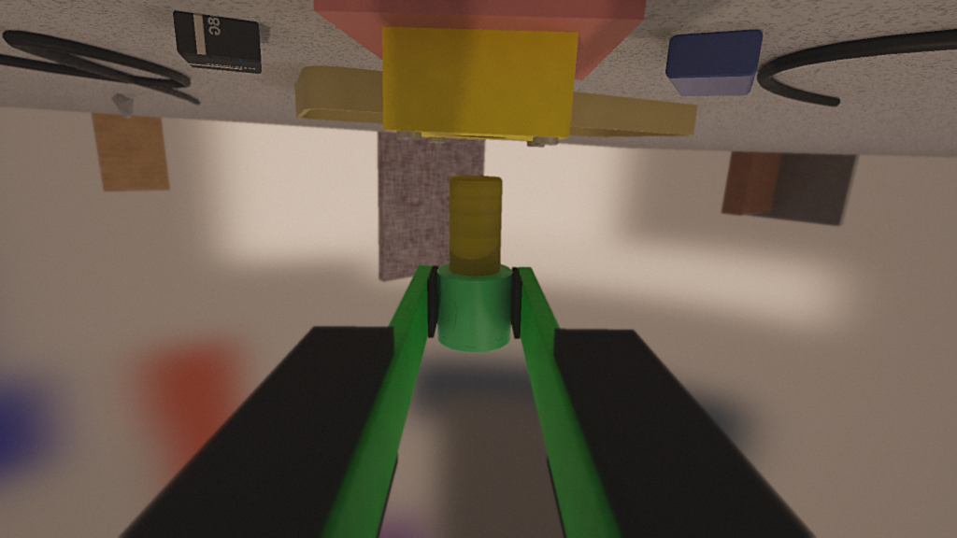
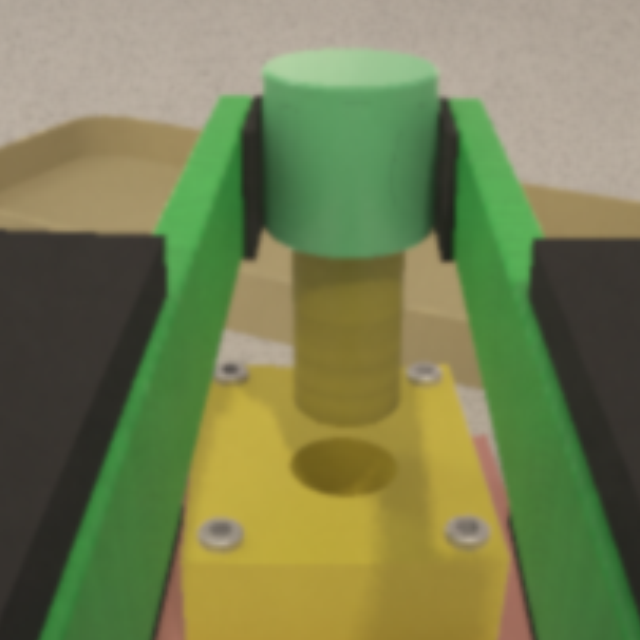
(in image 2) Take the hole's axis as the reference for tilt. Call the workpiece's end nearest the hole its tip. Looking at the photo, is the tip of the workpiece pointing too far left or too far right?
It's pointing too far right.
